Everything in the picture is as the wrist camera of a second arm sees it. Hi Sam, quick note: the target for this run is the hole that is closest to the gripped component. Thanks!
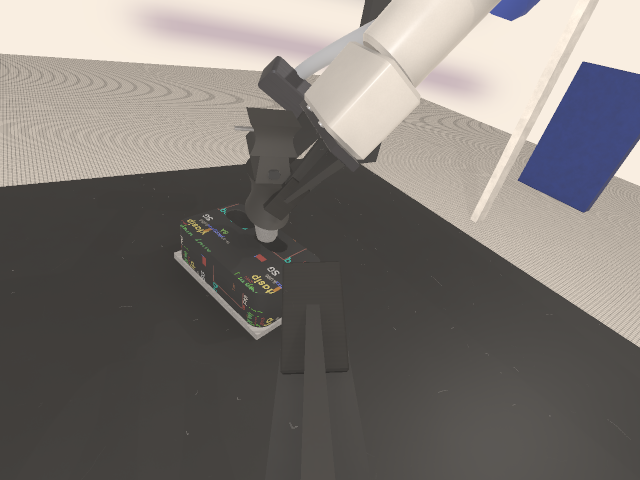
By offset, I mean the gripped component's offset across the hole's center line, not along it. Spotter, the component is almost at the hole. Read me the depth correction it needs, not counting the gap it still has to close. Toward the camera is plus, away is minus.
-4.8 mm
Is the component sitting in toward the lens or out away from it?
in
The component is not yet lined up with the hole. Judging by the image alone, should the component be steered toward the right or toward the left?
Toward the right
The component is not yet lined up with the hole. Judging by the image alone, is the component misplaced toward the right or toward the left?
Toward the left
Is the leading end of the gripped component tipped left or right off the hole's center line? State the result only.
Right
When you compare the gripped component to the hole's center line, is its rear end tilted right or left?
Left
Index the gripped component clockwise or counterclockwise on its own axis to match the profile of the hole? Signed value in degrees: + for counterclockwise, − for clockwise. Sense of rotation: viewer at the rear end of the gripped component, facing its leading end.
33
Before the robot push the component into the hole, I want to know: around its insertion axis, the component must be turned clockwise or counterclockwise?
Counterclockwise
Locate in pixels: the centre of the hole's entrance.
(270, 240)
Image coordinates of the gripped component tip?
(265, 232)
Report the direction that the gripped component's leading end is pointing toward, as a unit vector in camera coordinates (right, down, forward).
[-0.14, 0.81, 0.56]
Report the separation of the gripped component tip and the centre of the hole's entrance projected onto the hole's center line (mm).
10.9 mm
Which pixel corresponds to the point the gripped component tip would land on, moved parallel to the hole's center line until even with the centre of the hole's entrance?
(264, 243)
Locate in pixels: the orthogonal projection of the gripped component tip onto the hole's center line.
(272, 230)
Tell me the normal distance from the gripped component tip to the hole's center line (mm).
6.9 mm
